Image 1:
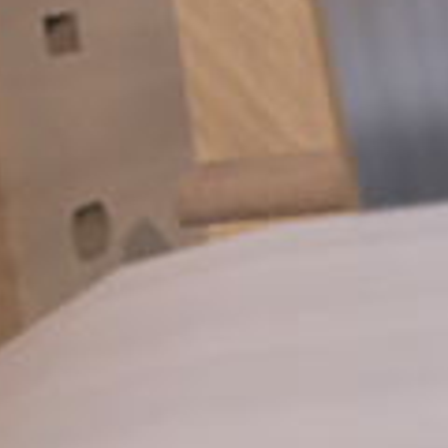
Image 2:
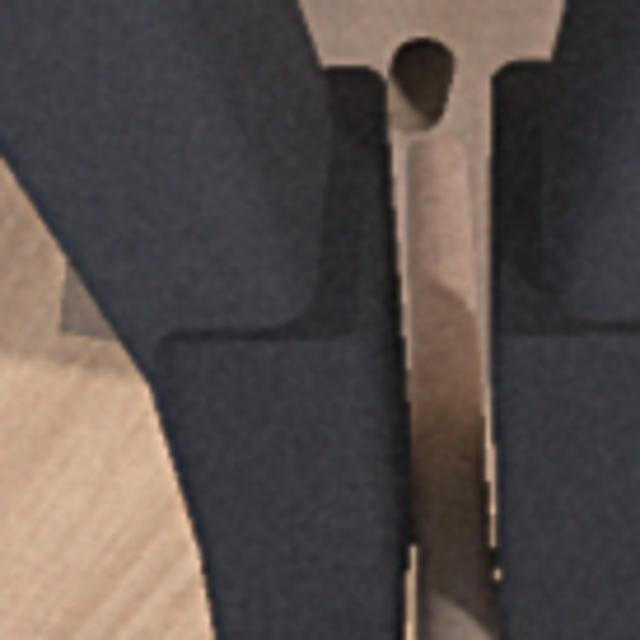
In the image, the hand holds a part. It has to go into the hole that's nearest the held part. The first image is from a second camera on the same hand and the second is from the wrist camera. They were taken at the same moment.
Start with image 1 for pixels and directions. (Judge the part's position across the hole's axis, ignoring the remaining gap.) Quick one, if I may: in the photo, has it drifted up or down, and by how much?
Up, 2.0 mm
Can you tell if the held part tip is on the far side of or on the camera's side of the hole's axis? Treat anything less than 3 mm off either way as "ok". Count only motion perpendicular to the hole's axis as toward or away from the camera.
ok
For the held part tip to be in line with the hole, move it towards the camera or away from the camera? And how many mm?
1.7 mm towards
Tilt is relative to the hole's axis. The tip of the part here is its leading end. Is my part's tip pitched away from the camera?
Yes.
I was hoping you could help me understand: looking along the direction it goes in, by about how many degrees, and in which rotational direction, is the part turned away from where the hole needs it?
14° counterclockwise
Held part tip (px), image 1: (192, 194)
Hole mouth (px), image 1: (91, 231)
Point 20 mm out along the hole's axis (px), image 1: (335, 203)
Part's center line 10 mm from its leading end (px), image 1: (307, 182)
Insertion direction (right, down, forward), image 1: [-0.99, 0.12, 0.09]
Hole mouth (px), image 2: (417, 86)
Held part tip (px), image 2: (436, 182)
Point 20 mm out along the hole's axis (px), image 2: (411, 267)
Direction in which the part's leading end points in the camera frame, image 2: [0.06, -0.54, 0.84]
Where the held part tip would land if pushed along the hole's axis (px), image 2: (438, 114)
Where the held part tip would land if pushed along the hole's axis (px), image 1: (97, 205)
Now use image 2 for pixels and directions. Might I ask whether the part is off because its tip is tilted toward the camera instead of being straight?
No
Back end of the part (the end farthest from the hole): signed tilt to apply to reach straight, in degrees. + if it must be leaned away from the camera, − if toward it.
8°
